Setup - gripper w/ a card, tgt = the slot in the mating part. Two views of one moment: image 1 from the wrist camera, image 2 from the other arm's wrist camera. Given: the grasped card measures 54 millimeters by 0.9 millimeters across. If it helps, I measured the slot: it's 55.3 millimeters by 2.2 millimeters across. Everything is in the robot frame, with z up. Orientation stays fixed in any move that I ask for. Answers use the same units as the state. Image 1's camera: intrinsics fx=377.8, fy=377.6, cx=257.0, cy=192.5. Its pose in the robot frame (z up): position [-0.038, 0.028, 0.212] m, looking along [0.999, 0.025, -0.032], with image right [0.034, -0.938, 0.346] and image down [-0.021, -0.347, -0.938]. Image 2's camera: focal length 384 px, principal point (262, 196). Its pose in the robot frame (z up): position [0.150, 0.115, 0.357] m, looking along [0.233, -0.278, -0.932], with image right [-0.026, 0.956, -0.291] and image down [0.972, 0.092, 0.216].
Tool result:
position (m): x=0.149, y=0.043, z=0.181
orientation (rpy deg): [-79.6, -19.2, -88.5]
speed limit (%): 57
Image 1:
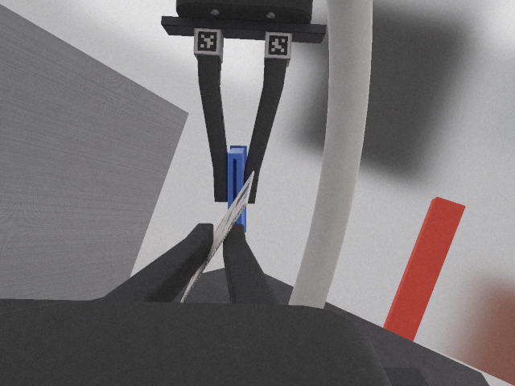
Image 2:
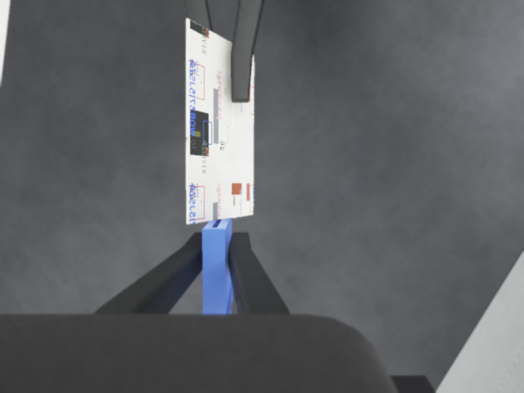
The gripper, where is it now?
x=0.149, y=0.043, z=0.181
